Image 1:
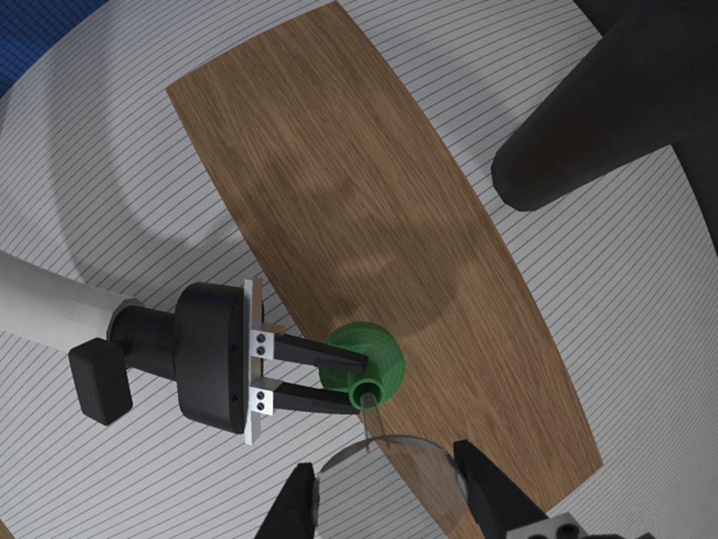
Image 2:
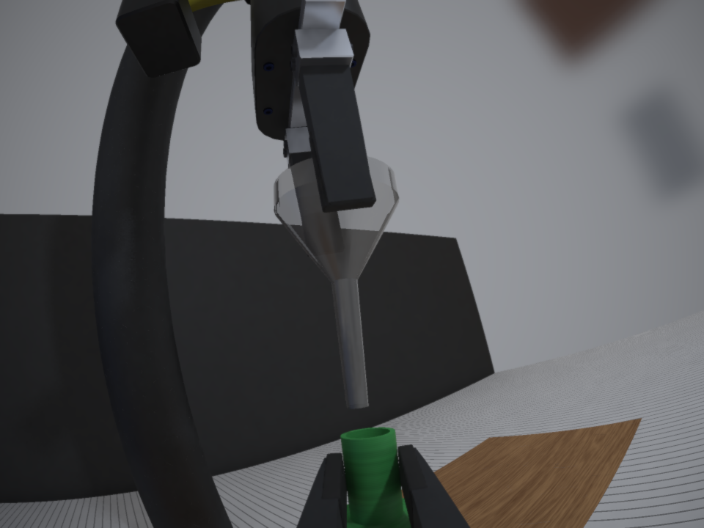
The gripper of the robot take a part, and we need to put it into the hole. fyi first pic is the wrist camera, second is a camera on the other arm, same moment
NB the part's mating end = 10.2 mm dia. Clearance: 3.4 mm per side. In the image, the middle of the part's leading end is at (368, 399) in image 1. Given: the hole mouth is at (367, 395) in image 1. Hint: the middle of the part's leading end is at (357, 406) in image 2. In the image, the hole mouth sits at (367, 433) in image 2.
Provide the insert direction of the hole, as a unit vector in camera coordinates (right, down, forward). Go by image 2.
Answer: [0.11, 0.96, -0.26]

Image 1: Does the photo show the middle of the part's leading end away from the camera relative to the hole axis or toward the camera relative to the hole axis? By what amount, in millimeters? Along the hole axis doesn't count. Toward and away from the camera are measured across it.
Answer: toward, 2.8 mm

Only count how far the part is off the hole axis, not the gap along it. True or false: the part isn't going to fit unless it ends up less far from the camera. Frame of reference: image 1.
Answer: False

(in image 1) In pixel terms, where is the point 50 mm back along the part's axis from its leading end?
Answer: (378, 449)

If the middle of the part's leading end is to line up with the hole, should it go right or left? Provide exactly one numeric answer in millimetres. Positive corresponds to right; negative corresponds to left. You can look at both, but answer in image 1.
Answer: 0.1

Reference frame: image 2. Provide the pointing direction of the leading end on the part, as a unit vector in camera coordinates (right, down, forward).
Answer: [0.10, 0.96, -0.26]

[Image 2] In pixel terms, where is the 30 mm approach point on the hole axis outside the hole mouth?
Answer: (359, 356)

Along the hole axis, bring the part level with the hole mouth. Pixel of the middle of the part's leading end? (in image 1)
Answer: (366, 391)

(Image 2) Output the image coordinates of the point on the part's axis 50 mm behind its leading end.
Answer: (344, 279)

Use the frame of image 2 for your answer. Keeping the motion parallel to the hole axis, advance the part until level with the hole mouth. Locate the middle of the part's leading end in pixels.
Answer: (360, 434)

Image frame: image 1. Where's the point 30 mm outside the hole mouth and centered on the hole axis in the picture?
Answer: (372, 420)

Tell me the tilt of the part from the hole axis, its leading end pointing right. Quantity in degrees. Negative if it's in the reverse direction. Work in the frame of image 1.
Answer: 0
